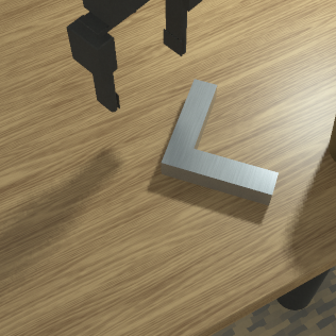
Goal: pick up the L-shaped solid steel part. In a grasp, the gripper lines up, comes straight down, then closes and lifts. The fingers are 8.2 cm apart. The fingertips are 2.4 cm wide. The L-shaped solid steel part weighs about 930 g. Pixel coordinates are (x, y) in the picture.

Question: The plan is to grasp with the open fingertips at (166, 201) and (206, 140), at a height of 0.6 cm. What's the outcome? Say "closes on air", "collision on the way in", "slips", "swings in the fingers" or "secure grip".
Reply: collision on the way in
